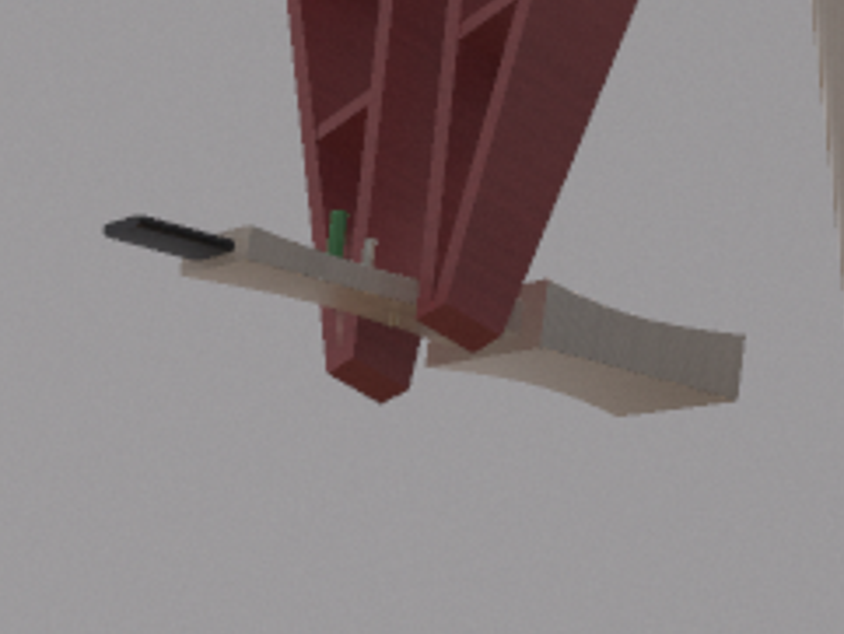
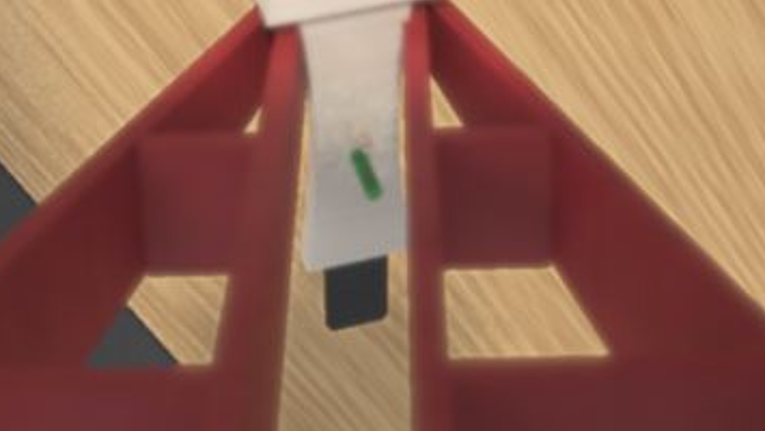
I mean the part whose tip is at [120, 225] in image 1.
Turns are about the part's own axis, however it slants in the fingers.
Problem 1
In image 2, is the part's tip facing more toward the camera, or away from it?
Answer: Away
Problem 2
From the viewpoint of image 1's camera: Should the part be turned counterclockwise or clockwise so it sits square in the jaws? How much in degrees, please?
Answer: 17° counterclockwise
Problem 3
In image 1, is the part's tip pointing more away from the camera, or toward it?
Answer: Toward
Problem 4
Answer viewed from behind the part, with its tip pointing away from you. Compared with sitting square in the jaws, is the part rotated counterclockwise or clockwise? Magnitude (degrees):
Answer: 17° counterclockwise
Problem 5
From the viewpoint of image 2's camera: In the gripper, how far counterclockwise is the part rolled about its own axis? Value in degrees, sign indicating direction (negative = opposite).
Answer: +17
